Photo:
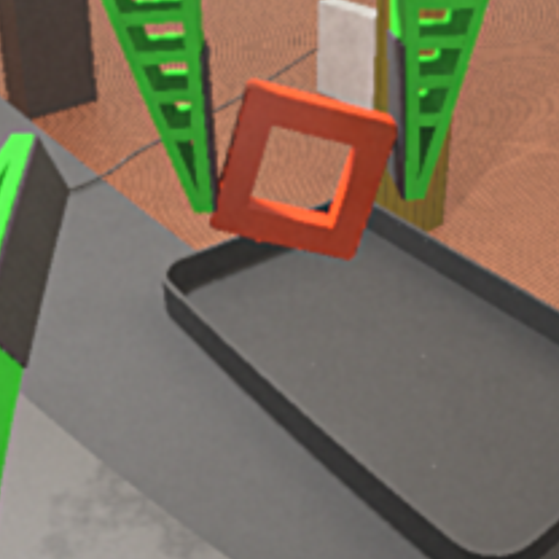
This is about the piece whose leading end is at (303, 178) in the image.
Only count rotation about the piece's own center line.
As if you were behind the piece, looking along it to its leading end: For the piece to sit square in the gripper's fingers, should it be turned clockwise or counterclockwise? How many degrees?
Clockwise, 19°
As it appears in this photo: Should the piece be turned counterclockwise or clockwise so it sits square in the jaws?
Counterclockwise
